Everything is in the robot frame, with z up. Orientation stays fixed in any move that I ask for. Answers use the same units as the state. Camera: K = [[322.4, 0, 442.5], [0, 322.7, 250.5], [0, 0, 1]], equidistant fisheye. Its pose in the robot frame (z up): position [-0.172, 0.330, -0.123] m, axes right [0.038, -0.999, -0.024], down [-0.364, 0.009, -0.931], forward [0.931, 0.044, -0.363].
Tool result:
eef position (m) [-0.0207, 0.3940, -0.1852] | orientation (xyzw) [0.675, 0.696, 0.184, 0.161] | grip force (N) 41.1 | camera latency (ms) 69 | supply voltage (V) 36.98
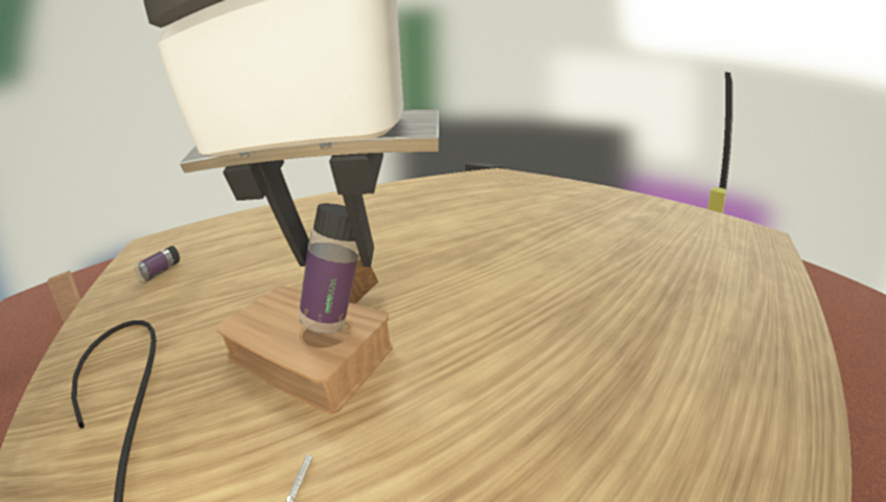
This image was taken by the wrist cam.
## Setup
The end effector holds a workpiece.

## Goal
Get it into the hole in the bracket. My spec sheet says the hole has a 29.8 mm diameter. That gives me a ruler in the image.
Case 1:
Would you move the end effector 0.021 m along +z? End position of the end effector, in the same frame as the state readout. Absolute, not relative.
[-0.0207, 0.3940, -0.1642]
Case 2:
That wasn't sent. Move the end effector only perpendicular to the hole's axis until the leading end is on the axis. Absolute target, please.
[-0.0212, 0.3920, -0.1852]
